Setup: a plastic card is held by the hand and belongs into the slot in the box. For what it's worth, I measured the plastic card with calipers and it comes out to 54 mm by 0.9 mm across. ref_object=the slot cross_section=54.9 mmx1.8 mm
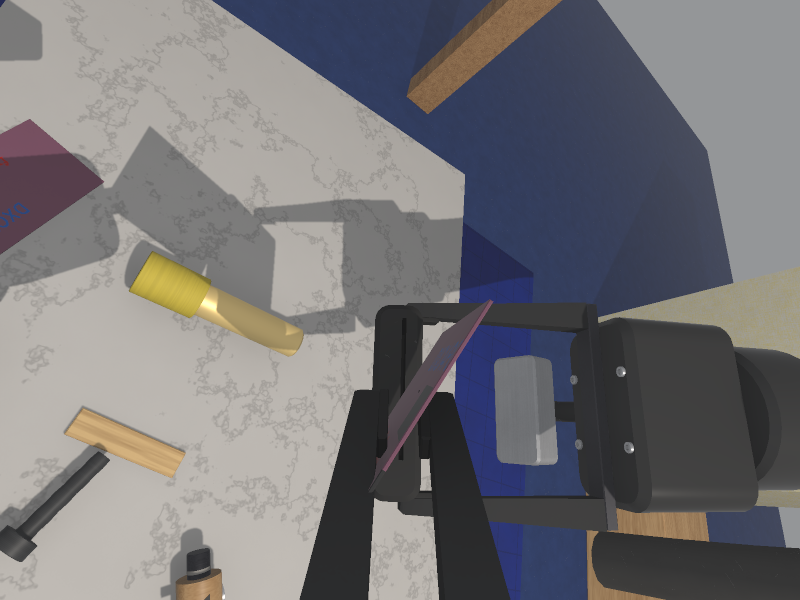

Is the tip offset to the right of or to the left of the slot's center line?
right
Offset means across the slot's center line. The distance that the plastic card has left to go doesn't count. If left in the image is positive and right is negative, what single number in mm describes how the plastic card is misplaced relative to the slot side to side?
-1 mm
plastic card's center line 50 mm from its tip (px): (411, 401)
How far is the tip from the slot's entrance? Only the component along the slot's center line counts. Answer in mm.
Can't tell exactly from nearly end-on: roughly 0 to 19 mm. A side view would help.
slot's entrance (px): (402, 386)
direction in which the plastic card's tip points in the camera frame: [-0.02, 0.15, 0.99]
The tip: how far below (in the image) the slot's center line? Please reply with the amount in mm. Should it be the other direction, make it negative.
3
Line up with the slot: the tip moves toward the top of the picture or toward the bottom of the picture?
up
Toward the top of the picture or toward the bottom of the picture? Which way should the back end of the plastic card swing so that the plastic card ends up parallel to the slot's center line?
up
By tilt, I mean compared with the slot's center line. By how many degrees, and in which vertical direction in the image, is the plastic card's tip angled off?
7° up
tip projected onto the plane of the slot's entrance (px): (405, 392)
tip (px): (405, 392)
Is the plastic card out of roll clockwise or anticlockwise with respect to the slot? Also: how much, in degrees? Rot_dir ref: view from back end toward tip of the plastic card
clockwise, 32°
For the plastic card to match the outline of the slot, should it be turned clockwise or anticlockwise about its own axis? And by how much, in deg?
anticlockwise, 32°
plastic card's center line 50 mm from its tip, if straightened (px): (410, 377)
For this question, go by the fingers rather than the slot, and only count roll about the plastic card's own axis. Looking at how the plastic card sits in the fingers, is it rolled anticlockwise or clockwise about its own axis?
clockwise
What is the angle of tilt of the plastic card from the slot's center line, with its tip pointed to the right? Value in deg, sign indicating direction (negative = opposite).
0
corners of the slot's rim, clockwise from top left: (402, 319), (406, 319), (403, 458), (398, 458)
